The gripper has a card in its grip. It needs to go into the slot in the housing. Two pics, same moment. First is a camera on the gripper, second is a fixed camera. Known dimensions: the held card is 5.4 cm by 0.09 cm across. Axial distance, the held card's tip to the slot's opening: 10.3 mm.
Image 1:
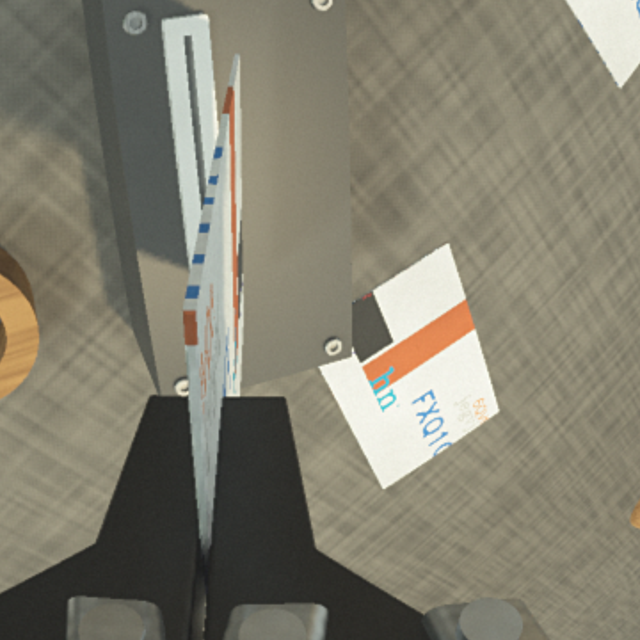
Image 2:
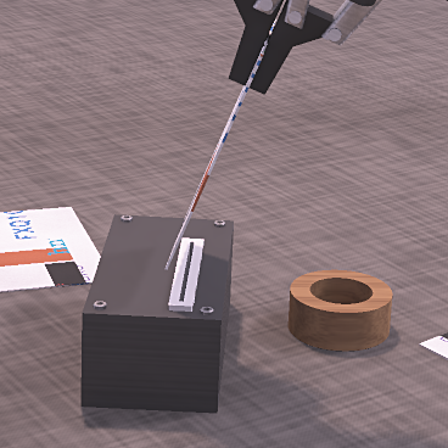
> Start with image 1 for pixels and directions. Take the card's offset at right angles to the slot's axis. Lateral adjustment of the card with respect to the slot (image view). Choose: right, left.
Left
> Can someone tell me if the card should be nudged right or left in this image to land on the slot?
It should be nudged left.
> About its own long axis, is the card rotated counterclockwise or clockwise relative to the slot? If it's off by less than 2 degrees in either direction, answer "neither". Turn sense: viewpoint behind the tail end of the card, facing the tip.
Clockwise
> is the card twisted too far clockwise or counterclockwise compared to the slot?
clockwise
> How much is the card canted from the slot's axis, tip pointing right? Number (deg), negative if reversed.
20
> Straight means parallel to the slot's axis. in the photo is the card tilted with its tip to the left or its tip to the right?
right
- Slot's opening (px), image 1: (201, 171)
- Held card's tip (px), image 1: (239, 195)
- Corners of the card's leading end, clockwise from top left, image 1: (234, 61), (239, 61), (243, 312), (239, 312)
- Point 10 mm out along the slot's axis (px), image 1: (215, 188)
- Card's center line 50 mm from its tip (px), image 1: (226, 345)
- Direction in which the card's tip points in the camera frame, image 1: [0.00, -0.43, 0.90]
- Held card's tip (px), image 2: (176, 241)
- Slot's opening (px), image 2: (187, 270)
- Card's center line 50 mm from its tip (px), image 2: (229, 124)
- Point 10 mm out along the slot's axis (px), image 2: (187, 245)
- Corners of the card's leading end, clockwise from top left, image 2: (185, 216), (187, 217), (167, 269), (165, 268)
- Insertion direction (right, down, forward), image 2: [-0.06, 0.95, 0.31]
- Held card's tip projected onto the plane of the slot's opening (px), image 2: (175, 267)
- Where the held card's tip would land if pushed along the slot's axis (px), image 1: (222, 178)
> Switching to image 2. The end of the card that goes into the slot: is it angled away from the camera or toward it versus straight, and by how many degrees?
Away from the camera, 2°
